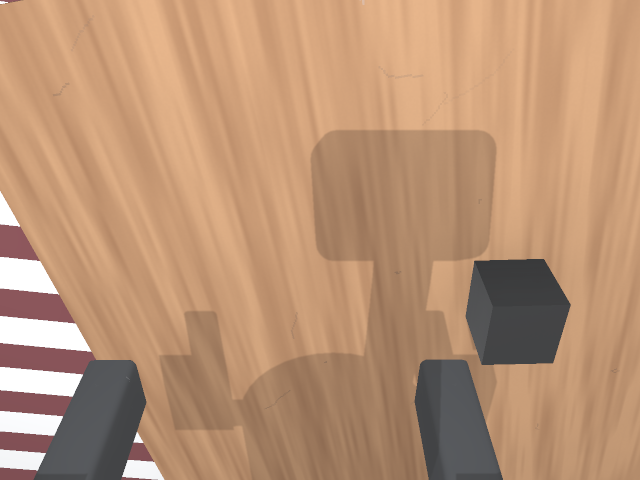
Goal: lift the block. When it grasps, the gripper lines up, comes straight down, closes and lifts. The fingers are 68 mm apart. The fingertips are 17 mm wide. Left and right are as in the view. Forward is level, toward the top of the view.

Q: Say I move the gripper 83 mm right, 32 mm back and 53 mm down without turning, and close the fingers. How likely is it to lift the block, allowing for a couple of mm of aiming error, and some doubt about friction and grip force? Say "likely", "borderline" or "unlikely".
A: likely
